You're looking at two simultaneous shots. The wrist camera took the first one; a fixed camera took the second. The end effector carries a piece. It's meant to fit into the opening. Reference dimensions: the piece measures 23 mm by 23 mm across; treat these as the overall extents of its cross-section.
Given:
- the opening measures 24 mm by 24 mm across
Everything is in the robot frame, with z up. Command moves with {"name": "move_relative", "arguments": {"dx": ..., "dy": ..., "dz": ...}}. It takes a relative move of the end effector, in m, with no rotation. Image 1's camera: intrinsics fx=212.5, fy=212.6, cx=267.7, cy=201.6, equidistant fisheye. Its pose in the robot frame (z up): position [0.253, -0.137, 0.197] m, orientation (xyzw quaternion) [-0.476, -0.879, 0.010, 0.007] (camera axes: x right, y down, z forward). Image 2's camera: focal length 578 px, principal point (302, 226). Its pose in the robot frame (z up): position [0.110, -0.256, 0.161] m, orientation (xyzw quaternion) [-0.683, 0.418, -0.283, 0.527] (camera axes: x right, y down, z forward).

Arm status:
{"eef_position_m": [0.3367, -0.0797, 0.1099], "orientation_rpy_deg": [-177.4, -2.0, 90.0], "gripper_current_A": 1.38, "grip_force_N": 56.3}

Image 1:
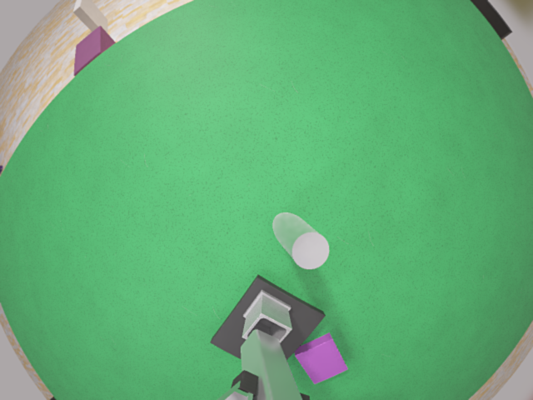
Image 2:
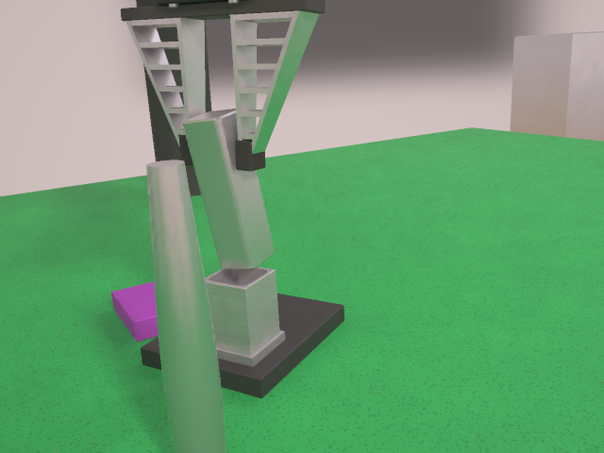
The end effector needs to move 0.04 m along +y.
{"name": "move_relative", "arguments": {"dx": 0.0000, "dy": 0.0400, "dz": 0.0000}}
